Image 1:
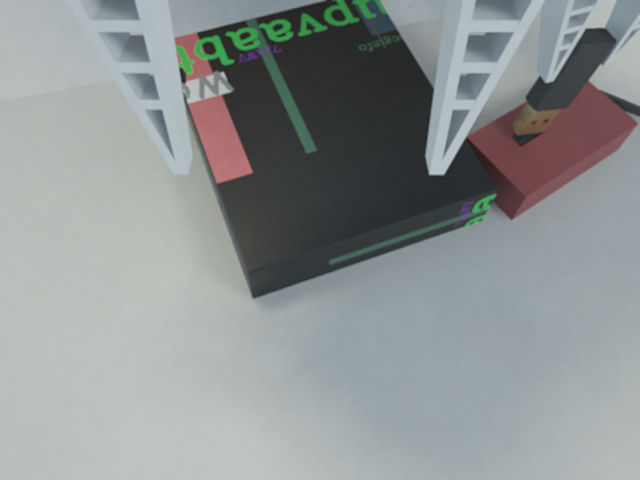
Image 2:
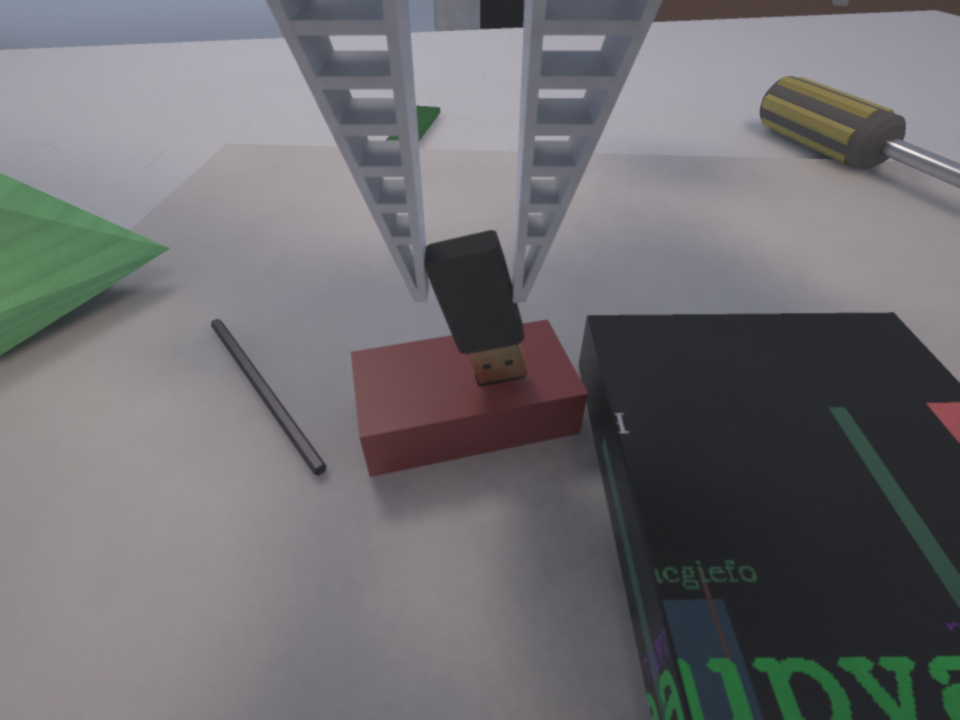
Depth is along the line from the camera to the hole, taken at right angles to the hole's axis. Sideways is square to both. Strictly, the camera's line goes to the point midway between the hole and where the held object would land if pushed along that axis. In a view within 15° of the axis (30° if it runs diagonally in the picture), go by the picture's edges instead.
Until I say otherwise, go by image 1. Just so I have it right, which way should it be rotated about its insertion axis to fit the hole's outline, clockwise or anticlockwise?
Anticlockwise
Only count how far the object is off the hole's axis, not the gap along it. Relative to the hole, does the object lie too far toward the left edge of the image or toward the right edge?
It lies too far toward the left edge.
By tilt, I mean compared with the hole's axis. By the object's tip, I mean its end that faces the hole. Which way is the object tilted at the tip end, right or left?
Left
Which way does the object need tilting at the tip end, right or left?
Right
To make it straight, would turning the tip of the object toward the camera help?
No
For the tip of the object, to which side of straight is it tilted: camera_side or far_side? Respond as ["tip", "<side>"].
["tip", "camera_side"]
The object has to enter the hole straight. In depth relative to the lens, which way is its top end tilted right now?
Away from the lens
